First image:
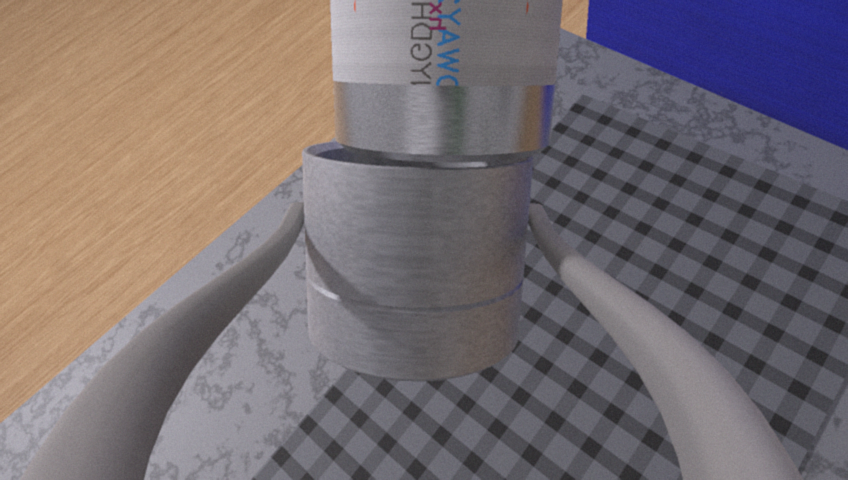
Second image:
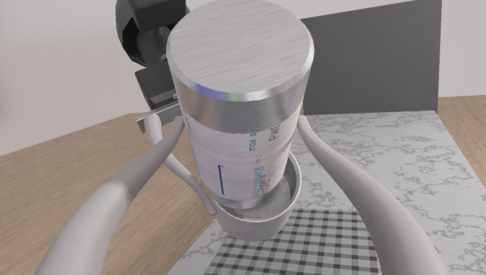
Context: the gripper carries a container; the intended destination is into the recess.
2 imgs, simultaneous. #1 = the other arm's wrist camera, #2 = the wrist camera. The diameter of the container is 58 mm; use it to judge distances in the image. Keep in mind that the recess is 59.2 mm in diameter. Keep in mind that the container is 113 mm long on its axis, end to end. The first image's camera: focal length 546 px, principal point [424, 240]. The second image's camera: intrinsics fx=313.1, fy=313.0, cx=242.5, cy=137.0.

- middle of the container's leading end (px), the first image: [441, 145]
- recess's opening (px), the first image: [418, 150]
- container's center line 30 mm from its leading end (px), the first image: [444, 28]
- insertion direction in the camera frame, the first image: [-0.03, 0.96, 0.28]
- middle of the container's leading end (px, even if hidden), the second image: [241, 169]
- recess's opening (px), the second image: [254, 175]
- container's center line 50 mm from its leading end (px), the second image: [240, 129]
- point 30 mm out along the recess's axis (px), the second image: [255, 155]
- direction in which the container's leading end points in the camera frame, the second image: [0.00, 0.53, 0.85]
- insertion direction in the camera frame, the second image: [0.00, 0.51, 0.86]
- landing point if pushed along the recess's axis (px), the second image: [241, 171]
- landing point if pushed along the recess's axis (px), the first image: [441, 154]
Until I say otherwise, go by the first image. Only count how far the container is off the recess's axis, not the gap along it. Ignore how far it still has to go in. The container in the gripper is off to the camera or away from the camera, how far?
To the camera, 7.3 mm.
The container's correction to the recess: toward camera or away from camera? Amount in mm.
Away from camera, 7.3 mm.
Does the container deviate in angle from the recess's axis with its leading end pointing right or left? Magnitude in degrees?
right, 1 deg
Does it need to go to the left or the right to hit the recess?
left
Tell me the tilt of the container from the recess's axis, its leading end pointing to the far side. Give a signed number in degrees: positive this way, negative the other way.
+1
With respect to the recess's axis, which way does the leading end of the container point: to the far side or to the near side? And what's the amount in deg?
far side, 1 deg
